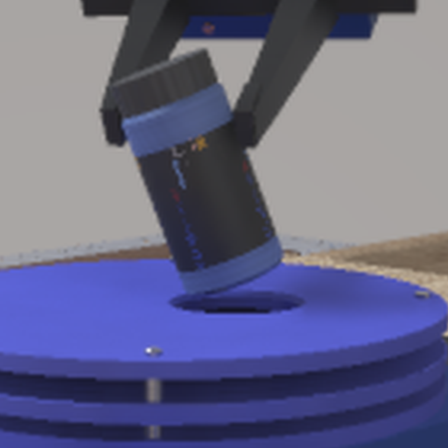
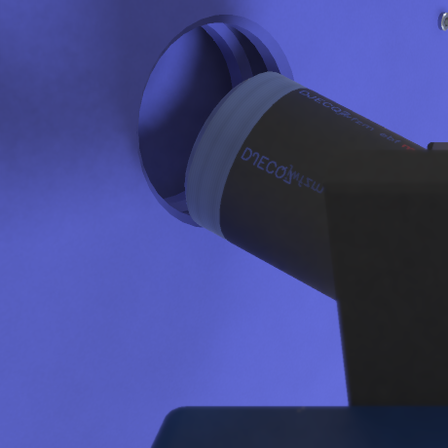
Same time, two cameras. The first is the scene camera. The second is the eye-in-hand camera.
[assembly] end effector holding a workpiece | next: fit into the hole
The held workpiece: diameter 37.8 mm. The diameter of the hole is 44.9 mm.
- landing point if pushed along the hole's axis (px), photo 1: (236,298)
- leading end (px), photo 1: (236,277)
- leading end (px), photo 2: (235,147)
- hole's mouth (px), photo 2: (226,125)
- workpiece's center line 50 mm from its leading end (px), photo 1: (187,146)

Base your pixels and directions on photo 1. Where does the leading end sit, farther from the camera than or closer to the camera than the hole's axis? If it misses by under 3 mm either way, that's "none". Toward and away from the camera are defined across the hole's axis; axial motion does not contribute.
farther

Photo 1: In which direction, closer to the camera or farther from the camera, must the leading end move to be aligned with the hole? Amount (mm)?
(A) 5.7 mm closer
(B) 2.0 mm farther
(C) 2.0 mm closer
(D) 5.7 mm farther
A
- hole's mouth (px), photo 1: (236,301)
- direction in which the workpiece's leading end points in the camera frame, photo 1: [0.37, 0.89, 0.26]

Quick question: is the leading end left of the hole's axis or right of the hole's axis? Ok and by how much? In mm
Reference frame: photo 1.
left, 0.1 mm
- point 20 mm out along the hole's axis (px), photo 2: (293,142)
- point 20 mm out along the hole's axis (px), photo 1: (237,245)
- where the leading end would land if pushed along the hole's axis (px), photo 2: (210,140)

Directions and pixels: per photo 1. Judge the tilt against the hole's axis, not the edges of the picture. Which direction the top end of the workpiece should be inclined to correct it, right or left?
It should be inclined to the right.

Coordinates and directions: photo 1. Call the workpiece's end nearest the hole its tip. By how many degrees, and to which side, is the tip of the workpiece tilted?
20° to the right

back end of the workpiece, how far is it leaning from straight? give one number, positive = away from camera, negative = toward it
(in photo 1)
-2°

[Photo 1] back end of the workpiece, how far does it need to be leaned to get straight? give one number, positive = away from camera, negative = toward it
+2°
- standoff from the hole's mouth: 7.6 mm
